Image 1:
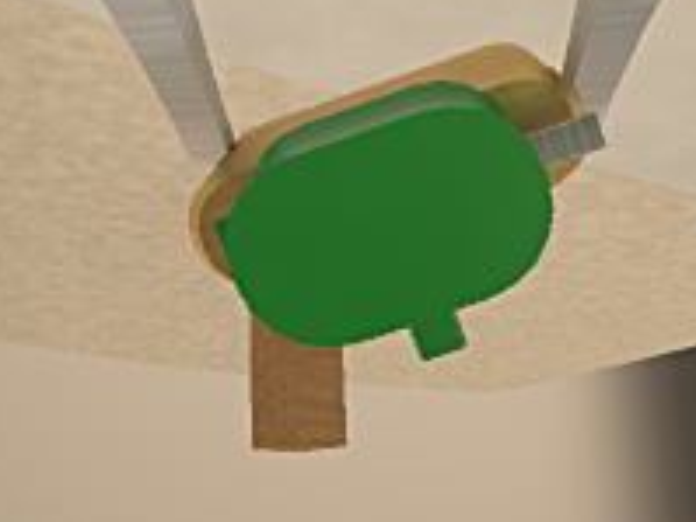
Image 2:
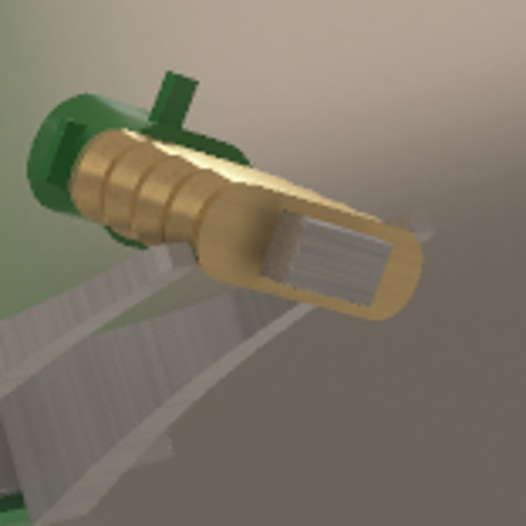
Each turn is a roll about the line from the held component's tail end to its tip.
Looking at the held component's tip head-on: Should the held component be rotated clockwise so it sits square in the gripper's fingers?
No
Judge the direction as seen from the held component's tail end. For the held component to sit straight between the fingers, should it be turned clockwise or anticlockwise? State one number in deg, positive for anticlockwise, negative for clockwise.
-17
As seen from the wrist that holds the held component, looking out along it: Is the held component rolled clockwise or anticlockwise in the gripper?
Anticlockwise
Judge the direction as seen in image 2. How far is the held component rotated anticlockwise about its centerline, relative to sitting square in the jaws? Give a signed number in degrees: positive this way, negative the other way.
-17
